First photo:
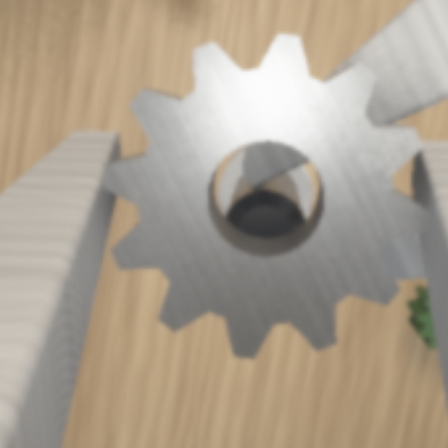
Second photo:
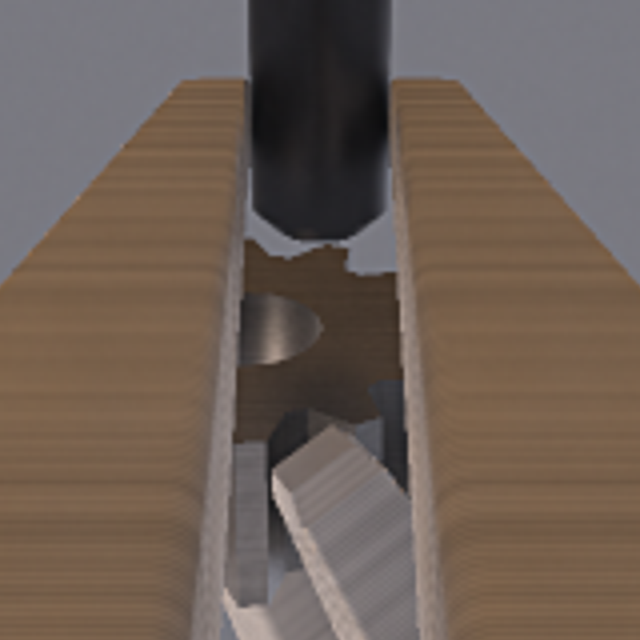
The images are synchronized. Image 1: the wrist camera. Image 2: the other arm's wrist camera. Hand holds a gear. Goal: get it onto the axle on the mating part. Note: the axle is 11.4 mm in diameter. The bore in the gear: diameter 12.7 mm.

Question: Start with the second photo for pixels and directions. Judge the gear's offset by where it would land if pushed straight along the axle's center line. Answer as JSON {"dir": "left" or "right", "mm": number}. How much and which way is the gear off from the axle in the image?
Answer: {"dir": "left", "mm": 6.3}

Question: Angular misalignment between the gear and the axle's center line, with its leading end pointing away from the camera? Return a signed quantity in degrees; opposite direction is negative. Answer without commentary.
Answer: 0.0

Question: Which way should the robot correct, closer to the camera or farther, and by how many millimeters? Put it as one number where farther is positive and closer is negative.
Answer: +3.1 mm

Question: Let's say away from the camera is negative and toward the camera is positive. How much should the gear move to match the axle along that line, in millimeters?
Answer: -3.1 mm
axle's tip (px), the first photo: (264, 234)
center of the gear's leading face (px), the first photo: (266, 186)
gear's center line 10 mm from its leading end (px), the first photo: (266, 194)
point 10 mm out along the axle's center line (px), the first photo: (264, 246)
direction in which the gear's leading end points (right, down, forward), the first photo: [-0.02, -0.09, 1.00]
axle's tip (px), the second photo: (320, 223)
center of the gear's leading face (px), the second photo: (245, 327)
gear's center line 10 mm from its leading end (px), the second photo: (247, 431)
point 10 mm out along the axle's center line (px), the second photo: (320, 330)
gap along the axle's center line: 8.0 mm
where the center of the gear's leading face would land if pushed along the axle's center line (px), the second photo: (243, 240)
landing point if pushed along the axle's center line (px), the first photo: (266, 180)
